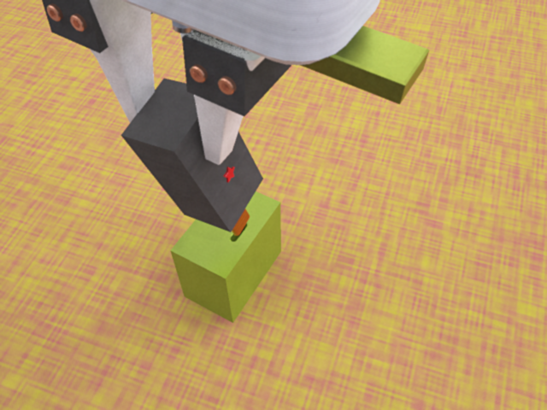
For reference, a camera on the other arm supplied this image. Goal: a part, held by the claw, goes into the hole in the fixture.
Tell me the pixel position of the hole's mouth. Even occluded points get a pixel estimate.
(238, 231)
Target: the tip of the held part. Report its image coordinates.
(242, 225)
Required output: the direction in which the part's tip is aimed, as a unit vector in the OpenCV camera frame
[0.28, 0.53, 0.80]
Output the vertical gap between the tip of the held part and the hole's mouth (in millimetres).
11.9
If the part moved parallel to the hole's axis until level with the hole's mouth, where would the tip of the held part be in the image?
(243, 241)
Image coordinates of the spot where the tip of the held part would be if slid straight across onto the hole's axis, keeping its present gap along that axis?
(236, 214)
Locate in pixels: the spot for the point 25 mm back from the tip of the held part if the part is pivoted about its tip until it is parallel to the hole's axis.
(237, 185)
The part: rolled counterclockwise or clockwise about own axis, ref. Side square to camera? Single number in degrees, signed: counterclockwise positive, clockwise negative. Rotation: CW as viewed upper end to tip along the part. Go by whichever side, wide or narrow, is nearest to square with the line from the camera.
31
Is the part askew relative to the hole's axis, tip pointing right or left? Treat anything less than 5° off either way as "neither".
Right
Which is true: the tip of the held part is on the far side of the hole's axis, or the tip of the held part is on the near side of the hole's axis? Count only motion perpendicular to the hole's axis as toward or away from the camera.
Near side
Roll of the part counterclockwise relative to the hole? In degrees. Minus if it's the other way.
0
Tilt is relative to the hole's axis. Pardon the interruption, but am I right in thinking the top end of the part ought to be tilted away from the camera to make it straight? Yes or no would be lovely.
Yes
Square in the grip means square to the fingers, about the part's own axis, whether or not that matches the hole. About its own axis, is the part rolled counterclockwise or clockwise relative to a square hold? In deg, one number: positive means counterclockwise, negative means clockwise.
2
